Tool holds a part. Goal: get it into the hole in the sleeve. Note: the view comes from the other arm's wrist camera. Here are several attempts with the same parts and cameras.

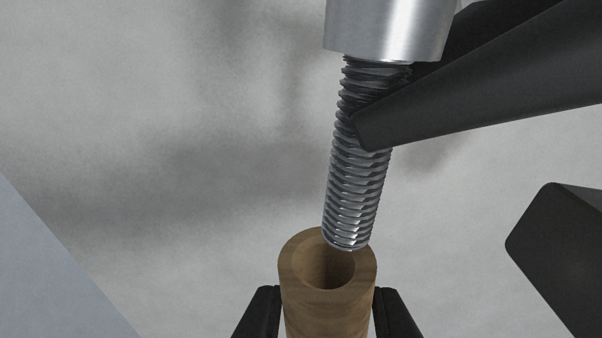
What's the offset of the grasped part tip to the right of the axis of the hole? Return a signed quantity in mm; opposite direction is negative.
5.4
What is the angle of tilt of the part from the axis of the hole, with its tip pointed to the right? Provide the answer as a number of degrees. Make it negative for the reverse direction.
-6
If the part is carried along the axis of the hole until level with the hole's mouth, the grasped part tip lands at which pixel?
[344, 242]
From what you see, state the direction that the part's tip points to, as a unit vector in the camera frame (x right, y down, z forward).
[-0.08, 0.87, 0.49]
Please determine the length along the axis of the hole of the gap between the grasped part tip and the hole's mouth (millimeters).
3.9 mm

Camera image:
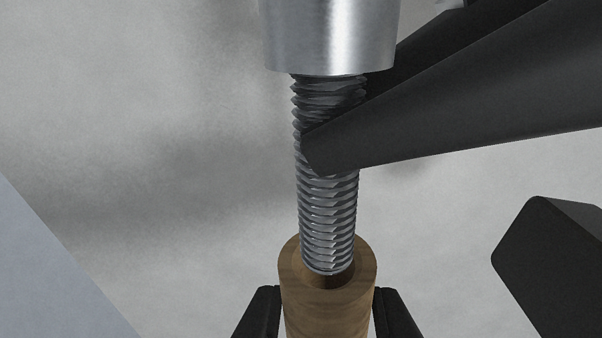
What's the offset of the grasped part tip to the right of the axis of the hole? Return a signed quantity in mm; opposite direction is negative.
0.0
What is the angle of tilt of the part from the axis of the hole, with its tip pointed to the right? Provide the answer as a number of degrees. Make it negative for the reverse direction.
0
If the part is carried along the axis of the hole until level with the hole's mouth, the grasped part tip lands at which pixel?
[326, 259]
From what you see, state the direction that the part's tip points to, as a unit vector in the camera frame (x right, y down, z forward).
[0.02, 0.88, 0.48]
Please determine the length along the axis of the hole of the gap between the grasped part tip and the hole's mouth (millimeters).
2.2 mm

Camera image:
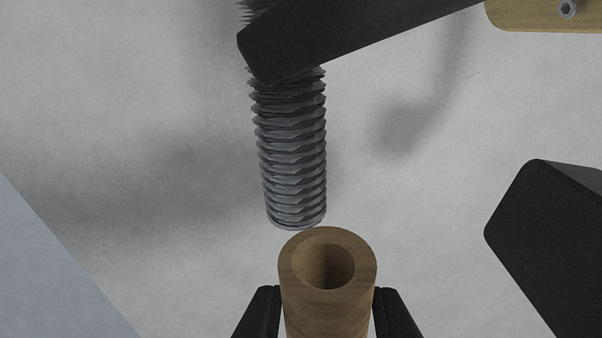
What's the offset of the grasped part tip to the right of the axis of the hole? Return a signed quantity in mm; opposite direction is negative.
-8.0
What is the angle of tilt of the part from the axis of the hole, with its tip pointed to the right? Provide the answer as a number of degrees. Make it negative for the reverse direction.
1
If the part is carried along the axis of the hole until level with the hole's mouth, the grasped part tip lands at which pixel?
[300, 262]
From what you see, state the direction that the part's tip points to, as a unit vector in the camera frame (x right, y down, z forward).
[0.03, 0.88, 0.48]
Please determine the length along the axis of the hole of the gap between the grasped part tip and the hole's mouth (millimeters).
19.1 mm

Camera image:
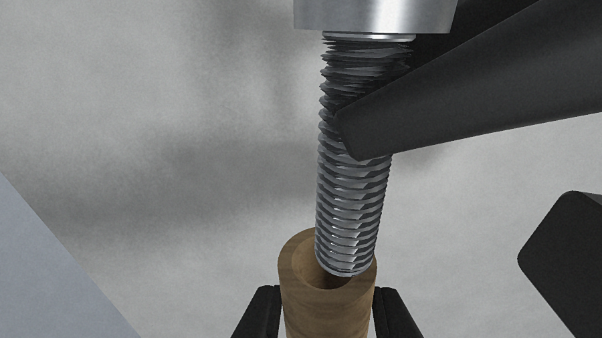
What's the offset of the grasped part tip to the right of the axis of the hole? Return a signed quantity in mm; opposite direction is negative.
4.6
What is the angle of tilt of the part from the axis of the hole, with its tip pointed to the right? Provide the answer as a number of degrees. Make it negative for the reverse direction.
-2
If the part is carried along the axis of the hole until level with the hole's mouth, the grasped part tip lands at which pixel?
[342, 273]
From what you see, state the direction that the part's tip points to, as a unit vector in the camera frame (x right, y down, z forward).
[-0.02, 0.87, 0.49]
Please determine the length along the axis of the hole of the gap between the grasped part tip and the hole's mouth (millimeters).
8.1 mm

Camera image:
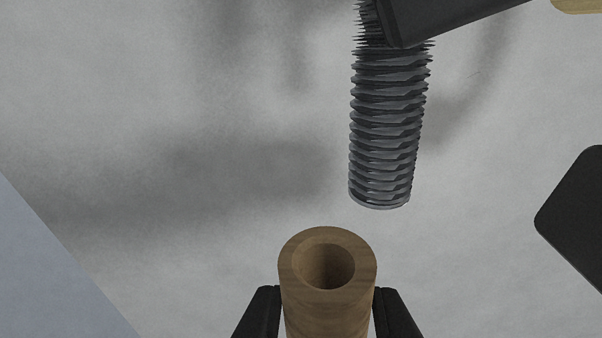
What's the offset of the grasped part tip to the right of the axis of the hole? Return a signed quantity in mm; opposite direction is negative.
12.8
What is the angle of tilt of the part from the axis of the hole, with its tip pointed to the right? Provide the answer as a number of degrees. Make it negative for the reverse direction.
1
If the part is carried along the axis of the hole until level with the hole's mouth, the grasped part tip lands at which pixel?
[369, 258]
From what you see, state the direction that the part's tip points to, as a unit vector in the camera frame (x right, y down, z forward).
[0.04, 0.88, 0.48]
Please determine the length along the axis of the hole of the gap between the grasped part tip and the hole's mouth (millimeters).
24.0 mm

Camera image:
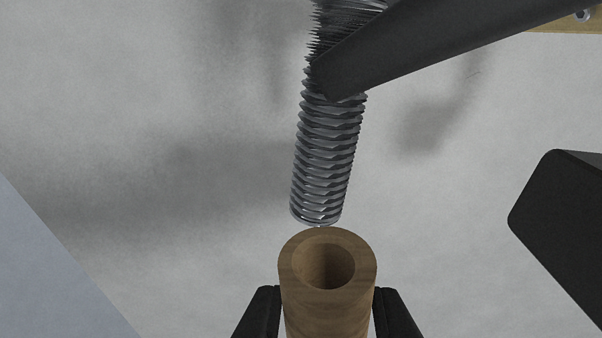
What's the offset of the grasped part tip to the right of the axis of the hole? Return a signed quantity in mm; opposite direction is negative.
-3.4
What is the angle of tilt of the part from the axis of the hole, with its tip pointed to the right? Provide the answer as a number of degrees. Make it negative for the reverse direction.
-8
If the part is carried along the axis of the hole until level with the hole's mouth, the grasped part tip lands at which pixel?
[315, 245]
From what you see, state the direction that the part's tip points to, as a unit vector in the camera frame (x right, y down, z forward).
[-0.13, 0.87, 0.47]
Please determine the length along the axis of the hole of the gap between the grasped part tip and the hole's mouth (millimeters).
14.2 mm

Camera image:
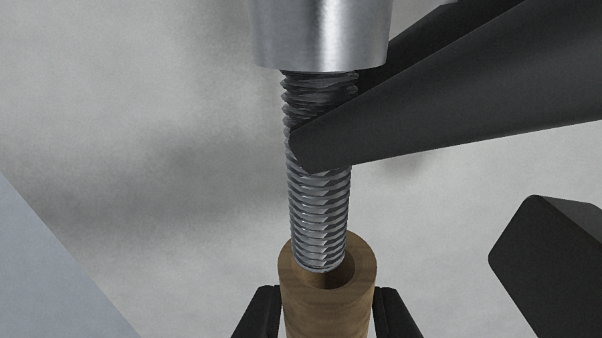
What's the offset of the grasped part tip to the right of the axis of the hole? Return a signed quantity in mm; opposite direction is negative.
-2.4
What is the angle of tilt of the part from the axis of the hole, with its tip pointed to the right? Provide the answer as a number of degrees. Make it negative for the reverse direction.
-1
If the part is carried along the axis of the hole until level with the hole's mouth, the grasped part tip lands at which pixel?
[318, 259]
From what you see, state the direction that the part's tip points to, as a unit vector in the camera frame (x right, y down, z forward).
[0.01, 0.86, 0.50]
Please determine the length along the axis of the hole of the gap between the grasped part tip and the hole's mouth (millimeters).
3.2 mm

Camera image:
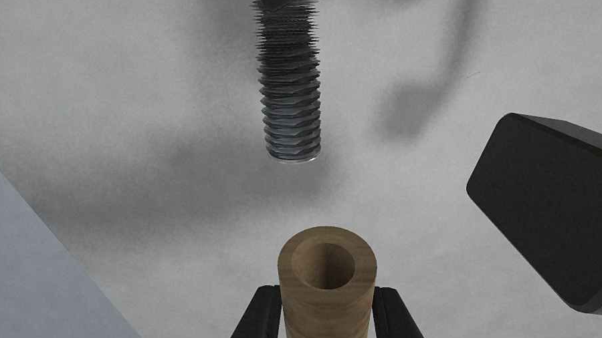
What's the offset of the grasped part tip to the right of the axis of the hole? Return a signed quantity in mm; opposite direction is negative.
-8.7
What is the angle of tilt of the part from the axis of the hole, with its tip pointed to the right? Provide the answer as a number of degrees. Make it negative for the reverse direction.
0
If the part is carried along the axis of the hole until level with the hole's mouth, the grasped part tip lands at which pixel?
[299, 230]
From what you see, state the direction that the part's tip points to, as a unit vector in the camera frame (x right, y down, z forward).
[0.02, 0.88, 0.48]
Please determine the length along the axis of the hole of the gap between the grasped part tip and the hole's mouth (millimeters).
29.8 mm
